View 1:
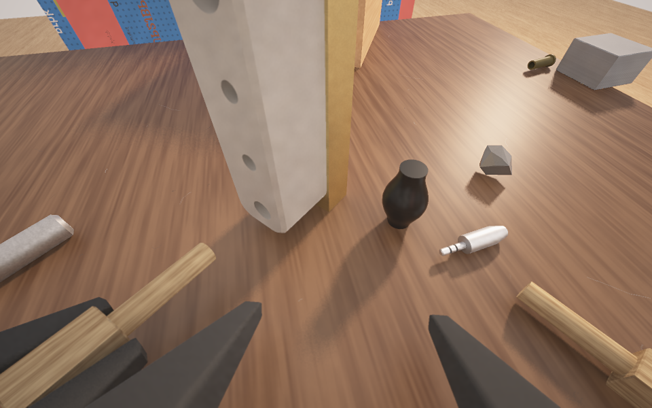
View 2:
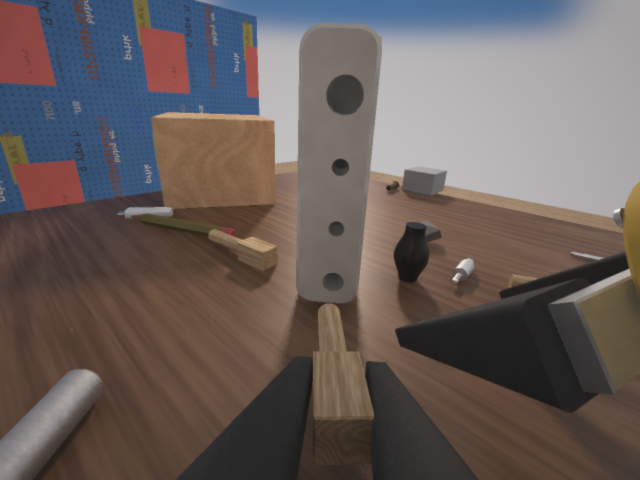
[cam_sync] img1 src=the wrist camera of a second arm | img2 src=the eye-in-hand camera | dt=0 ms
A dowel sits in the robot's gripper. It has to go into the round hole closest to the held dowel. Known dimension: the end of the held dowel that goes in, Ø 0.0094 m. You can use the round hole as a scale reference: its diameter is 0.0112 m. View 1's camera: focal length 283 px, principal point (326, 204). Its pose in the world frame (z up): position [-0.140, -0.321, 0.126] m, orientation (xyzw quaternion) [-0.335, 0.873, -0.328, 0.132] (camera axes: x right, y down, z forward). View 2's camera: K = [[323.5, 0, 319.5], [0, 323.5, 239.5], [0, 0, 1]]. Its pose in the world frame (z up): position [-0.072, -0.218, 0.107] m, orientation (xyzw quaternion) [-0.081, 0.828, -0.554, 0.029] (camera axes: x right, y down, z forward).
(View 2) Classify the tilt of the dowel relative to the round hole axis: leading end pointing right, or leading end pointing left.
left
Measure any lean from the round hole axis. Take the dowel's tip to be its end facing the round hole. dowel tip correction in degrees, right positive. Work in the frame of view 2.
6
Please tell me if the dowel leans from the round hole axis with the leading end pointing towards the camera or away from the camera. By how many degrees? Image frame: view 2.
away, 8°
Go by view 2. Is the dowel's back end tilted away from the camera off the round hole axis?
no
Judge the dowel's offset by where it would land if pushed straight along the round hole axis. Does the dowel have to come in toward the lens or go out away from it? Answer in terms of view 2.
out
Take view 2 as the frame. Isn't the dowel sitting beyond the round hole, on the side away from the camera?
No
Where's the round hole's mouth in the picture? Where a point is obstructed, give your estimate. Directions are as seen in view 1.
(262, 210)
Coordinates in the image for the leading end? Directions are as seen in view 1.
(207, 251)
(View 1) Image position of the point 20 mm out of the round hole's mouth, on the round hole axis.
(229, 237)
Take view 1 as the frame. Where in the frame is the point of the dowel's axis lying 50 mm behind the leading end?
(76, 360)
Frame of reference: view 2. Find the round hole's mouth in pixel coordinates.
(332, 282)
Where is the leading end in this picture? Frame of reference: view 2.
(328, 313)
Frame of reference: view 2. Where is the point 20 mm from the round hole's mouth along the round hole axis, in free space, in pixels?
(330, 303)
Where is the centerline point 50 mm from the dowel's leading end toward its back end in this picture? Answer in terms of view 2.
(338, 397)
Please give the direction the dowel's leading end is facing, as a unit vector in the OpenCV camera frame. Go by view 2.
[-0.03, -0.25, 0.97]
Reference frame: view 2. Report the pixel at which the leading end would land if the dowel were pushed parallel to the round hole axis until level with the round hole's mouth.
(332, 278)
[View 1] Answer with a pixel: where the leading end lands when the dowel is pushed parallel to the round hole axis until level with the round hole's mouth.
(261, 207)
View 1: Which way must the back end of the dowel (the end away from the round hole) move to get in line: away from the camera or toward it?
Away from the camera
